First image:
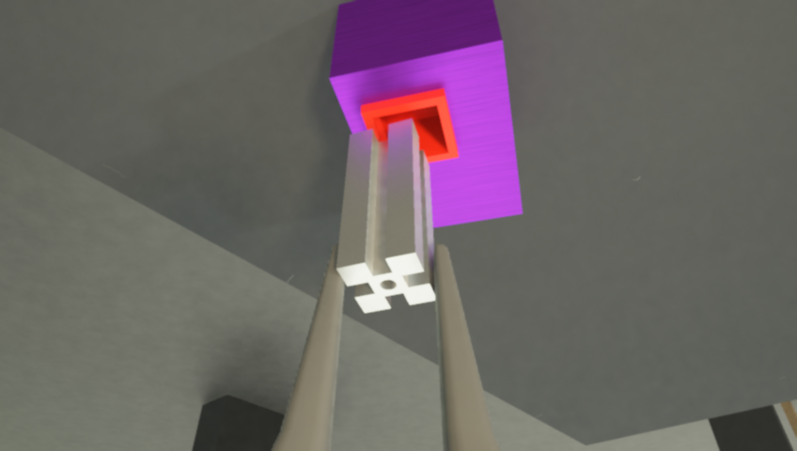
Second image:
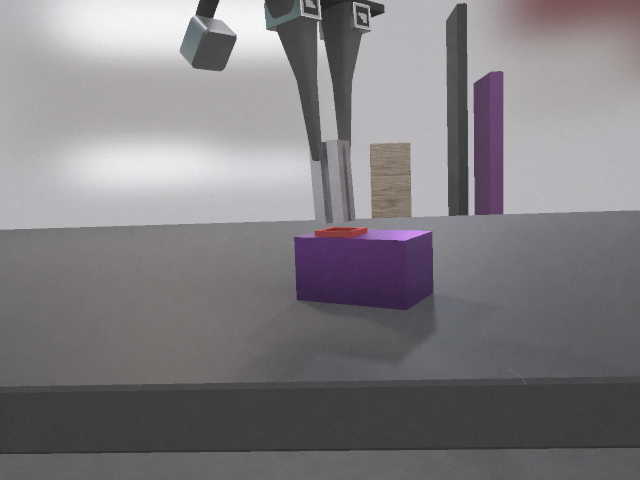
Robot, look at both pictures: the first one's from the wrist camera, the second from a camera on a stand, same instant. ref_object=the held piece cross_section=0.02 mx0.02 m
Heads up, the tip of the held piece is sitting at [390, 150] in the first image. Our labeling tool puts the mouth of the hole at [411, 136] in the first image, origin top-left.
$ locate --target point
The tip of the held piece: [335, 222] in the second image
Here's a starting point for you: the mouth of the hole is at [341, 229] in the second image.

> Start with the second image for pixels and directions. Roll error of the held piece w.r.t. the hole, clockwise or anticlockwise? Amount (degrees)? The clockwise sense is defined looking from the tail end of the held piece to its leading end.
Anticlockwise, 4 degrees
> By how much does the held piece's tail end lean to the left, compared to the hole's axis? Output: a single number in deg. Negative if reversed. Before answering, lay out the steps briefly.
Leading end at [335, 222]
50 mm back along its center line: [329, 146]
If it were straight, that would be at [333, 145]
The difference has a component of 4.2 px to the left
At about 1.54 px/mm, that's 4.2 / 1.54 = 2.7 mm
Its tail end leans asin(2.7 / 50) = 3° that way, so its leading end points to the right
=> 3
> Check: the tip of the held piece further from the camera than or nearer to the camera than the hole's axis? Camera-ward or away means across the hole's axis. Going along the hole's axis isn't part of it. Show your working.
The second image: leading end at [335, 222], hole at [341, 229]
The first image: leading end at [390, 150], hole at [411, 136]
Let g be the gap along the axis, d the offset away from the second image's camera, and s the offset to the right in the second image
s ≈ -3.4 mm
In the second image it looks 4.7 mm out along the axis: 0.99 g + 0.1 d = 4.7
In the first image it looks -6.8 mm across the axis (right is positive): 0.78 d + 0.63 s = -6.8
Solving: g = 5.4 mm, d = -6.0 mm
=> Nearer
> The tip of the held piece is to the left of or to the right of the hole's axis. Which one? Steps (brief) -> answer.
Leading end at [335, 222], hole at [341, 229]
Gap along the axis ≈ 5.3 mm
Pushed straight in, it lands at [336, 230]
Its miss has a component of 5.1 px to the left
Scale that way ≈ 1.51 px/mm
Offset = 5.1 / 1.51 = 3.4 mm
=> Left
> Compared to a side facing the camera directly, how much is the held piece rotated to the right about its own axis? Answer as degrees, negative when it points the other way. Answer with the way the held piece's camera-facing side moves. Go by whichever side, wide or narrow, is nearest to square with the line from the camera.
-24
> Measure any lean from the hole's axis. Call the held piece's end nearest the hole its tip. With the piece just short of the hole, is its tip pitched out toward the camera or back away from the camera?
Out toward the camera
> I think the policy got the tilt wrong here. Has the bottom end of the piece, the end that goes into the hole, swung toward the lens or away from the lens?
toward
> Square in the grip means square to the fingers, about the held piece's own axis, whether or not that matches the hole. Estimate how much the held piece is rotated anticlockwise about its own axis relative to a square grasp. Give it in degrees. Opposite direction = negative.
19
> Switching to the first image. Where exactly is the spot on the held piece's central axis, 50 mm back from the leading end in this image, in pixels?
[388, 276]
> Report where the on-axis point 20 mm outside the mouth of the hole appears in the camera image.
[413, 181]
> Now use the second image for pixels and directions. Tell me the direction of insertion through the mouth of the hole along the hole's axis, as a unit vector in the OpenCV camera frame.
[0.03, 0.99, 0.10]
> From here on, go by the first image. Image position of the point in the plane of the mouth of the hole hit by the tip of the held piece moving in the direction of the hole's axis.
[390, 139]
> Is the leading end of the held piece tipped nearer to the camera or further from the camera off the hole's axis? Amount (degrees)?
Further, 4 degrees
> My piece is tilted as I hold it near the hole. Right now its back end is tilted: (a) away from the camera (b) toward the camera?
b
